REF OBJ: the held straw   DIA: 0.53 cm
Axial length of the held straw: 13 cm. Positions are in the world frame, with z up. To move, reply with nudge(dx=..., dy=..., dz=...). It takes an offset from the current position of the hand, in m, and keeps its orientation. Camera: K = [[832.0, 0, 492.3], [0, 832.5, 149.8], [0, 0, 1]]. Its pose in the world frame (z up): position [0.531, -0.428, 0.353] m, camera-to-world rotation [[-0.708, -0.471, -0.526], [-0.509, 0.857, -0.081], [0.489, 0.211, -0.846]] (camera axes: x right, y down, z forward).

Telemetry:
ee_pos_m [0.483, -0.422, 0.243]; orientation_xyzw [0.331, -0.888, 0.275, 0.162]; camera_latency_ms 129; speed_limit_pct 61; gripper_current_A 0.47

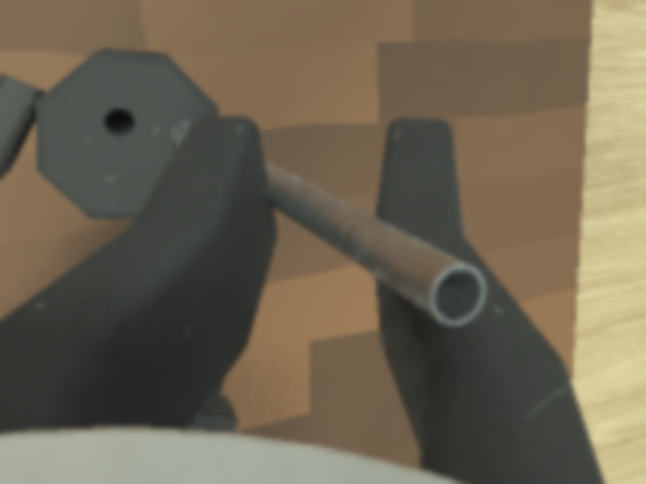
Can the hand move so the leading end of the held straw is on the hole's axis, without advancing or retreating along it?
nudge(dx=0.012, dy=0.005, dz=-0.002)
